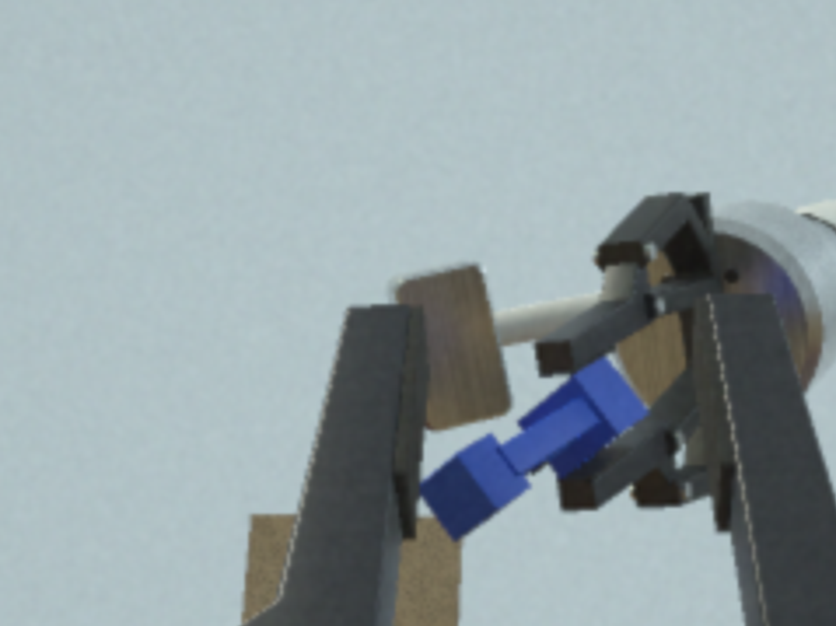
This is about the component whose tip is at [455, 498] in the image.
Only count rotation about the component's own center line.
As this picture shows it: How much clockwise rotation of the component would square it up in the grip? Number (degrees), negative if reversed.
32

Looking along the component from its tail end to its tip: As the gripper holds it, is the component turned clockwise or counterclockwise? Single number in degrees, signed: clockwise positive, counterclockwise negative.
32

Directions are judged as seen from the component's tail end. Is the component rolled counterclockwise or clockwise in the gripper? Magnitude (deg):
Clockwise, 32°

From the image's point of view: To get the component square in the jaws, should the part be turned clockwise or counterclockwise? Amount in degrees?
Clockwise, 32°

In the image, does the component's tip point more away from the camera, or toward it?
Toward
